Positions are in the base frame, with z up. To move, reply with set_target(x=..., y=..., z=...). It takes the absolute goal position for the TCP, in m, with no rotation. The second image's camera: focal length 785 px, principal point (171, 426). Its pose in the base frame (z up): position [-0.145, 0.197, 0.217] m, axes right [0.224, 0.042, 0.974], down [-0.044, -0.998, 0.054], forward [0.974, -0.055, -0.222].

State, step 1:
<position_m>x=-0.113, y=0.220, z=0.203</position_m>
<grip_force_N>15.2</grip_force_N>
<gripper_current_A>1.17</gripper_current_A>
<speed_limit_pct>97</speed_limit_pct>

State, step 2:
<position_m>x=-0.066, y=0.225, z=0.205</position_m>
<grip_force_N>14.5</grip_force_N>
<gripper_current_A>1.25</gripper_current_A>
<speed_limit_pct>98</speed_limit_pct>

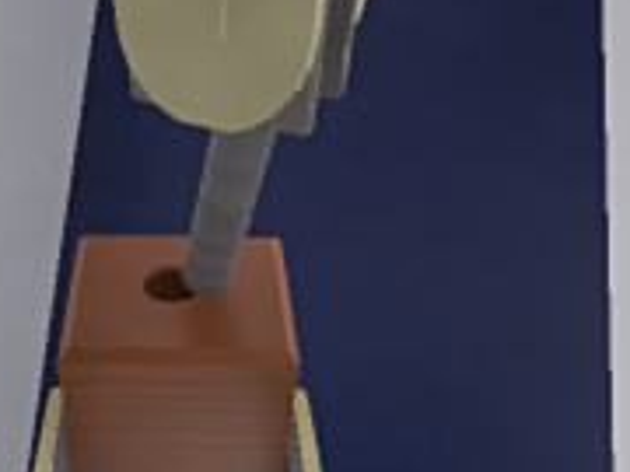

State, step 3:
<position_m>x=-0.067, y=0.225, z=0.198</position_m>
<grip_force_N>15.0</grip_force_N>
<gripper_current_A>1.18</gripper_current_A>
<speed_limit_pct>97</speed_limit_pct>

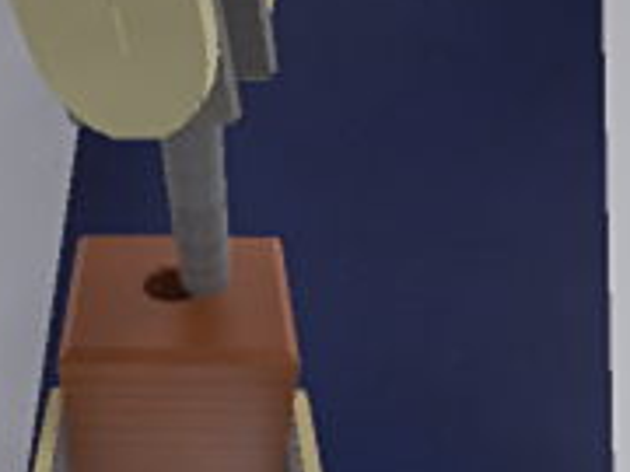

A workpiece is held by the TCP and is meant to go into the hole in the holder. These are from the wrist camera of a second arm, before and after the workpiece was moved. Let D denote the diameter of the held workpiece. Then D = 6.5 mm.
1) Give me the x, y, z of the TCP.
x=-0.067, y=0.225, z=0.198
